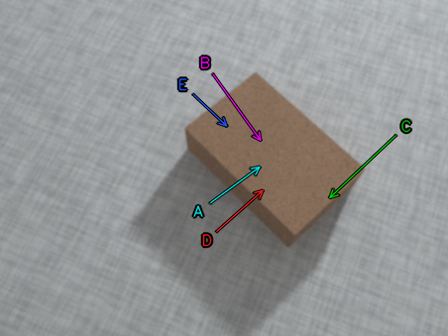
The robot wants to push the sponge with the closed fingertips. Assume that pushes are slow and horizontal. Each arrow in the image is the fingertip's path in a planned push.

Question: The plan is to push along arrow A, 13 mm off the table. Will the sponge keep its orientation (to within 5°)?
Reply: Yes.
